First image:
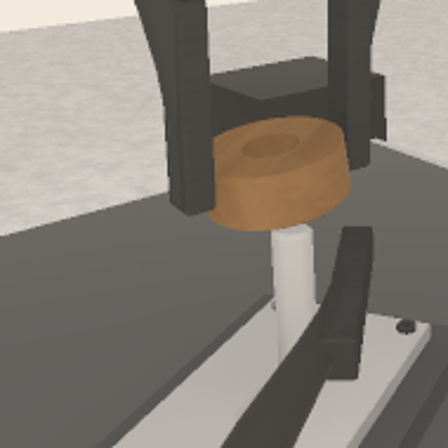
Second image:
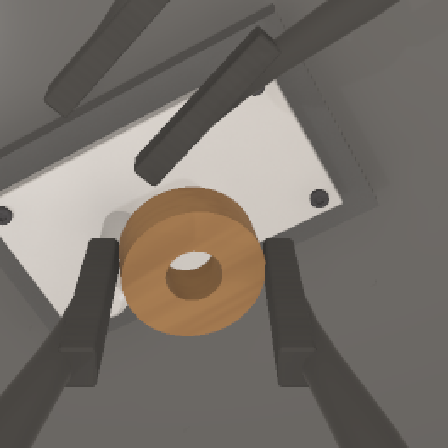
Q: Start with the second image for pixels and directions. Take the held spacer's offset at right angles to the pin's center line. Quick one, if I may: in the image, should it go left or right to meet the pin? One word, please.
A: left
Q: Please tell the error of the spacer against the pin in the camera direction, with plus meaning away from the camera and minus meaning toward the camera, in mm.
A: -34.5 mm
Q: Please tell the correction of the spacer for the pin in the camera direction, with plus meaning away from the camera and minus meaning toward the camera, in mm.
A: +34.5 mm
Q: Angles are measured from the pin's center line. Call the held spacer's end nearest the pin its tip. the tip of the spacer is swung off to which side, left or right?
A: left
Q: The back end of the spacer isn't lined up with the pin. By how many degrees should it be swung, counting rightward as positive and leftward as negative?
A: -8°
